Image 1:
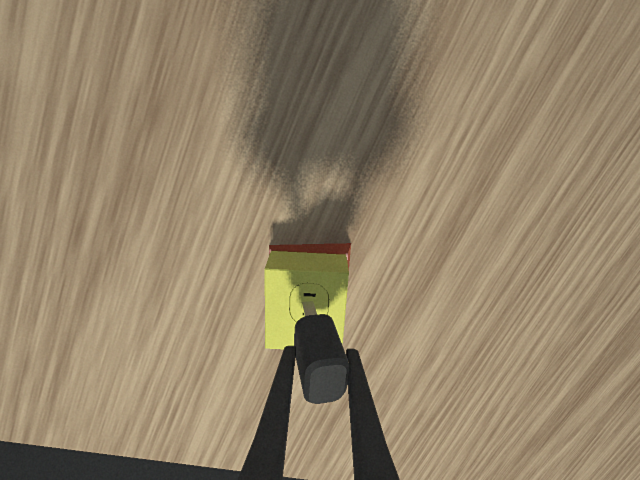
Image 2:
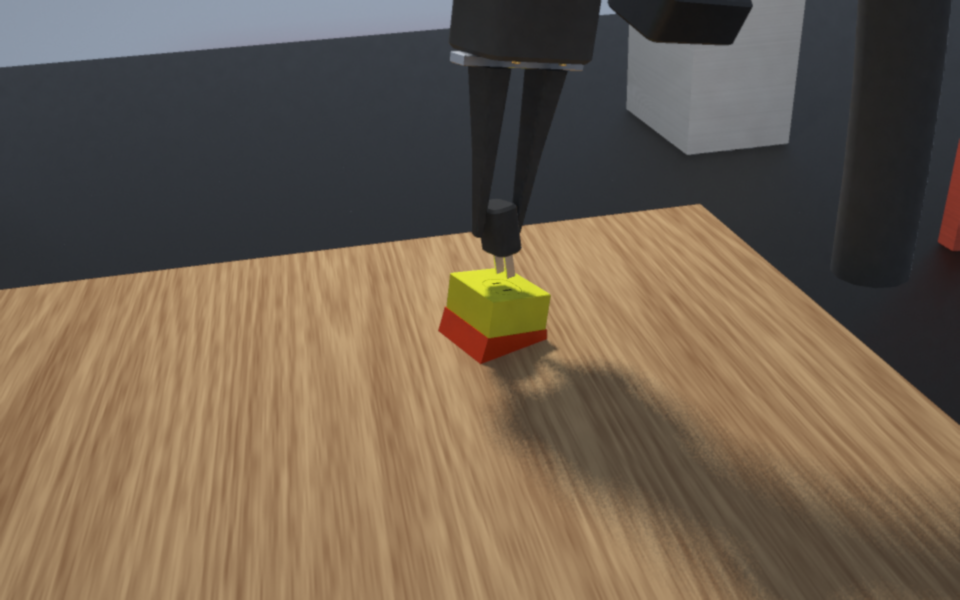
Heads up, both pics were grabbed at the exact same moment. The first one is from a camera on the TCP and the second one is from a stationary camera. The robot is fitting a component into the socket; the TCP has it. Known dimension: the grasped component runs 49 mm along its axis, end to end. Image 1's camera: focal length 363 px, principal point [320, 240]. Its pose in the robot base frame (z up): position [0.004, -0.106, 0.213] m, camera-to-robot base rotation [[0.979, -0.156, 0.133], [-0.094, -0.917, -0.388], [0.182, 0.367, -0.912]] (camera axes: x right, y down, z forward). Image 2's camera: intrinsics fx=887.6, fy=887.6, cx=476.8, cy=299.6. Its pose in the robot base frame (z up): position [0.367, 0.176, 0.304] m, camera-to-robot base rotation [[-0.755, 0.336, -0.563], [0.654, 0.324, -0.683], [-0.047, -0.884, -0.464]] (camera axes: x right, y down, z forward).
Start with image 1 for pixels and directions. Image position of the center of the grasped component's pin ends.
[306, 311]

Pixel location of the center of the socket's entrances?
[309, 304]

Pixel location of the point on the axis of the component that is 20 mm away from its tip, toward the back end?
[313, 337]

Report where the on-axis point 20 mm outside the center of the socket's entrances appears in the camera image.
[307, 325]

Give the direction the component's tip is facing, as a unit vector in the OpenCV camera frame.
[-0.21, -0.47, 0.85]

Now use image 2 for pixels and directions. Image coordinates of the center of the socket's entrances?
[502, 286]

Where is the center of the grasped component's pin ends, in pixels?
[505, 275]

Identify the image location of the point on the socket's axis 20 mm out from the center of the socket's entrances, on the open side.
[505, 258]

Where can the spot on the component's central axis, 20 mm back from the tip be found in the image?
[501, 247]

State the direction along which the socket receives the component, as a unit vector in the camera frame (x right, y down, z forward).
[-0.12, 0.92, 0.37]

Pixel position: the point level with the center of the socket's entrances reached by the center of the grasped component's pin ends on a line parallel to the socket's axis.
[504, 286]

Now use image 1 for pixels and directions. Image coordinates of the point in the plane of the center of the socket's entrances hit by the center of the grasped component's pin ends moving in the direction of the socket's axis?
[307, 303]

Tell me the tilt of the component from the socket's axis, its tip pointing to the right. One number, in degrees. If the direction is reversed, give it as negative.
-14

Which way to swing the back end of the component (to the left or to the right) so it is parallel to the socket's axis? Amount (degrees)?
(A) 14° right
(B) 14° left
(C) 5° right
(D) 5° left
B

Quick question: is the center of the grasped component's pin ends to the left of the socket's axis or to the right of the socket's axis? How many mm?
1 mm left

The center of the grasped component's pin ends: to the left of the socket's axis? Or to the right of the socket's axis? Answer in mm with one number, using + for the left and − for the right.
+1

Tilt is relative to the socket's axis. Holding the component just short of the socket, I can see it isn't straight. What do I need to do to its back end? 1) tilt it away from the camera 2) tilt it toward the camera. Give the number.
2

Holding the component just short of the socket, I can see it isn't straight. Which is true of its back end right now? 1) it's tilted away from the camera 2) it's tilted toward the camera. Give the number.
1

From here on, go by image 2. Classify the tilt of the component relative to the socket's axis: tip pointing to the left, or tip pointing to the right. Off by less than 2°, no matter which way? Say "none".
right

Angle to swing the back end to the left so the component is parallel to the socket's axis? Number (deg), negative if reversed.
-15
